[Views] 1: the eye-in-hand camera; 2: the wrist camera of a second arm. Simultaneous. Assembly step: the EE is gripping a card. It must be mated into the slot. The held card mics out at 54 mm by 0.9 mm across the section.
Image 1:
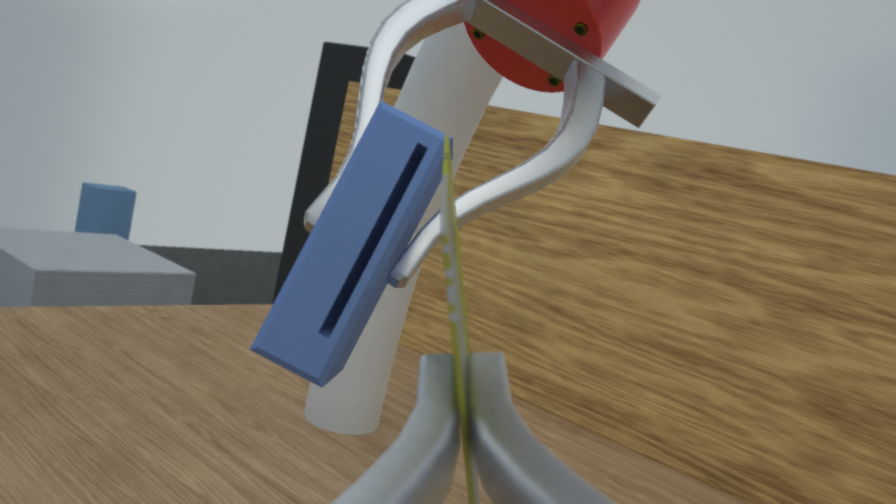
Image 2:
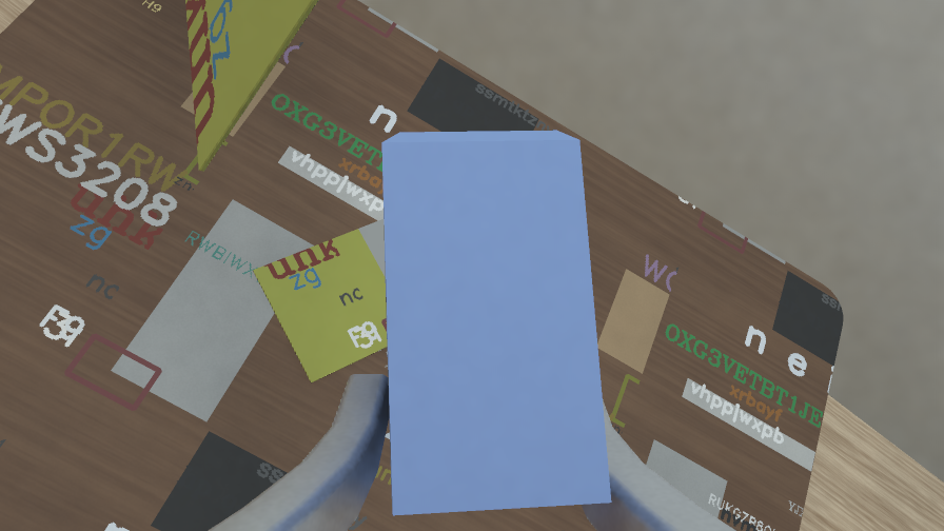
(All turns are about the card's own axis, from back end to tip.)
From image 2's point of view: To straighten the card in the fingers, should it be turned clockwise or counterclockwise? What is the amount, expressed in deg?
Counterclockwise, 4°
